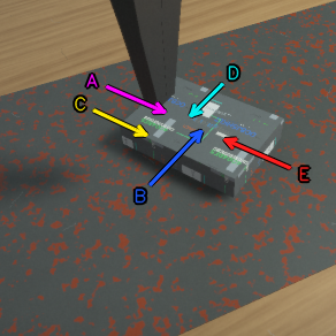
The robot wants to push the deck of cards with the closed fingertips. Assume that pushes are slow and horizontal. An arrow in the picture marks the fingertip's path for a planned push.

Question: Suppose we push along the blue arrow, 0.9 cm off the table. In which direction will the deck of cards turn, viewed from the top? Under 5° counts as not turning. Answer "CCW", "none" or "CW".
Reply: none
